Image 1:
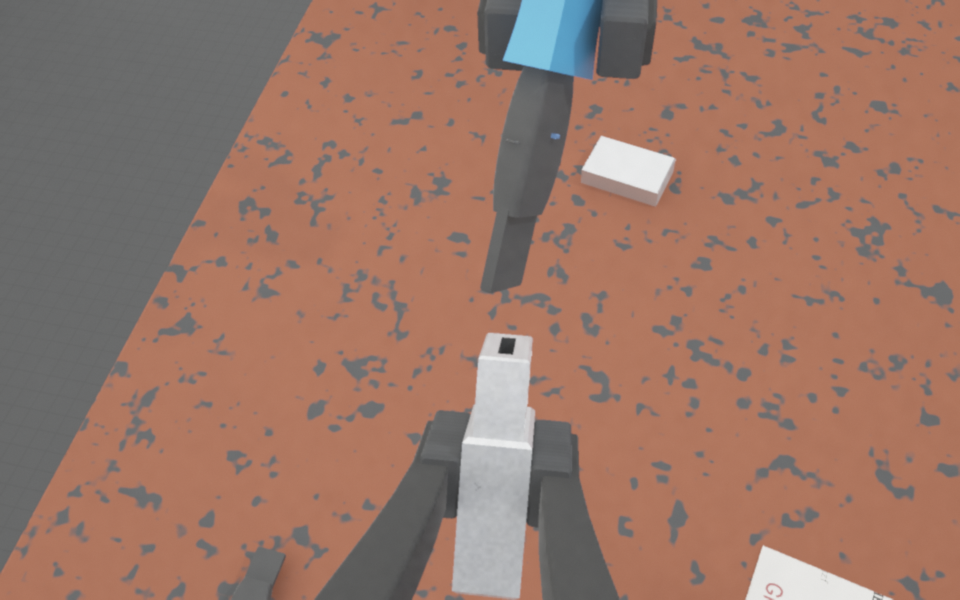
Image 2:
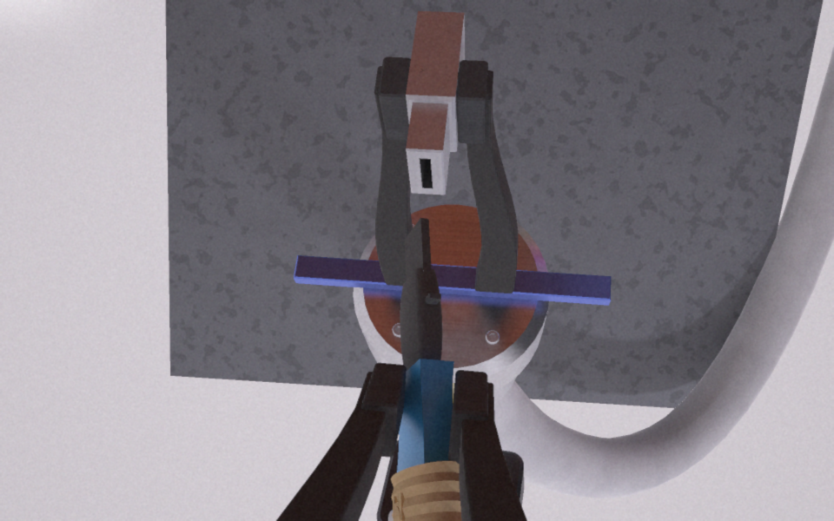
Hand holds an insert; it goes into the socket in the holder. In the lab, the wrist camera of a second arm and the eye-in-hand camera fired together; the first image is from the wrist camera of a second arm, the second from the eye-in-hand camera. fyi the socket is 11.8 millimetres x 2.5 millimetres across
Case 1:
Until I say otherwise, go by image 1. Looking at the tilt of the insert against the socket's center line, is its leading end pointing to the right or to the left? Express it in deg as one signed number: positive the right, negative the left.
-8.1
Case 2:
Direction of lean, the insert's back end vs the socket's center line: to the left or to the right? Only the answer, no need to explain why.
Right
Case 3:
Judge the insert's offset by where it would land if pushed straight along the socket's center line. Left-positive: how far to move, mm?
-1.7 mm
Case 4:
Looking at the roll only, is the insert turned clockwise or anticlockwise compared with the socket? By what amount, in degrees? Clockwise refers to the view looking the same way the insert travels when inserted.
22.8 deg clockwise
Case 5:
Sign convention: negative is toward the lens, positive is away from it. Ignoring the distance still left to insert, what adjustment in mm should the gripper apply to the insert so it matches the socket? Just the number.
6.4
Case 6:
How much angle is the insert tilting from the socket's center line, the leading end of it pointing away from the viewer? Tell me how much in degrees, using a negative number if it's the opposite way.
3.4
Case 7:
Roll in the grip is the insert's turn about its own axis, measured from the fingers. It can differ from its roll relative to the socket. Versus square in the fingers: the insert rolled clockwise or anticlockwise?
Clockwise
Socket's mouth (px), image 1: (507, 345)
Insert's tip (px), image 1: (501, 287)
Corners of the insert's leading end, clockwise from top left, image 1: (480, 290), (510, 282), (520, 285), (490, 293)
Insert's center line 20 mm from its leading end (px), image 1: (529, 162)
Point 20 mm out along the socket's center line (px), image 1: (516, 225)
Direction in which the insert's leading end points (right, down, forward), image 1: [-0.21, 0.95, 0.25]
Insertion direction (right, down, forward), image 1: [-0.07, 0.98, 0.19]
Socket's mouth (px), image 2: (426, 173)
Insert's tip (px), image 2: (416, 229)
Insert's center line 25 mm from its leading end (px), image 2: (421, 332)
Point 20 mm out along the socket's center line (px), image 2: (416, 251)
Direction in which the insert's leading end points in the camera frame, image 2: [-0.04, -0.90, 0.43]
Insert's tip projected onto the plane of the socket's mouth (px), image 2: (421, 189)
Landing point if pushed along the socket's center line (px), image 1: (495, 354)
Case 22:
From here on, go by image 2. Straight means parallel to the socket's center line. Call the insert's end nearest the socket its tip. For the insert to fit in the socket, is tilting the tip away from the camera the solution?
Yes
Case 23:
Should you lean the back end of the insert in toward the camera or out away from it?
toward
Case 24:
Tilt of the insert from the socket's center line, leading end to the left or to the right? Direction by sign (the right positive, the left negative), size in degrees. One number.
-8.5
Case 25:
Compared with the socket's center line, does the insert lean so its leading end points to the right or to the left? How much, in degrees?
8.5 deg left
